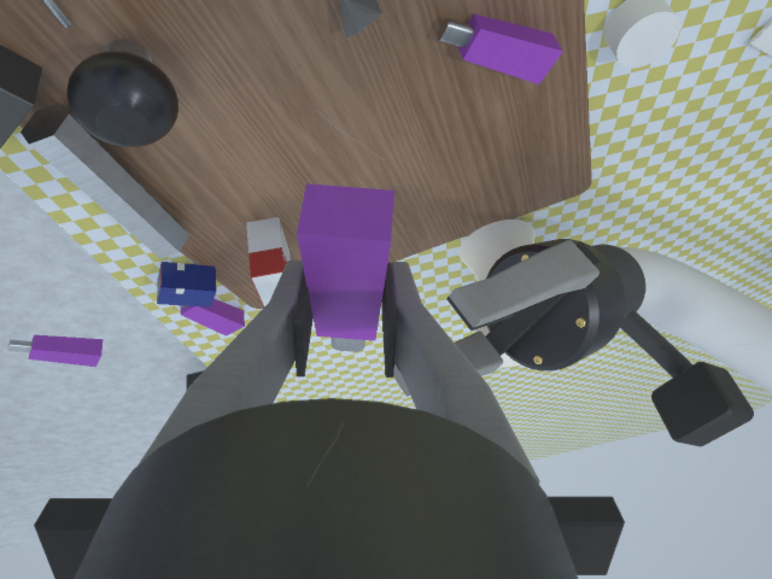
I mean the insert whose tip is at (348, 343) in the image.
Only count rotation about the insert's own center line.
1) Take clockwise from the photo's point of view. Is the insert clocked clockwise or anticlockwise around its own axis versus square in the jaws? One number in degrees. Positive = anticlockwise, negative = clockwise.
-4
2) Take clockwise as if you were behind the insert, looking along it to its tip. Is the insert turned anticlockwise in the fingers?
No
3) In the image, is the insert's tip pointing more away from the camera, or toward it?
Away
